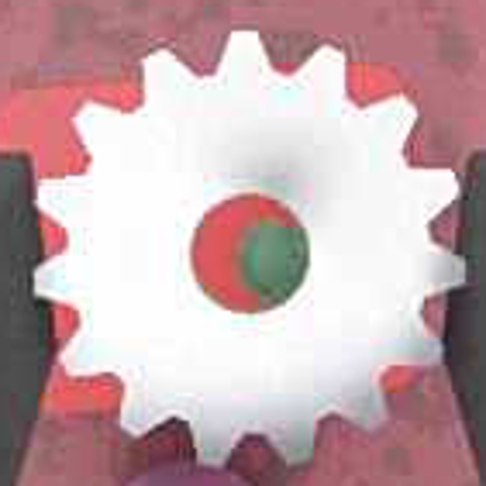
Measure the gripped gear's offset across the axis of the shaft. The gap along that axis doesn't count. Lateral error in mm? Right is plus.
-4 mm

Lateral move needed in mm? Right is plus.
4 mm

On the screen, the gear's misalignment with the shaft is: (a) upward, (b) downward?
(a) upward

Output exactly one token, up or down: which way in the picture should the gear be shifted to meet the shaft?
down

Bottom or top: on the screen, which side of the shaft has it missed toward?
top
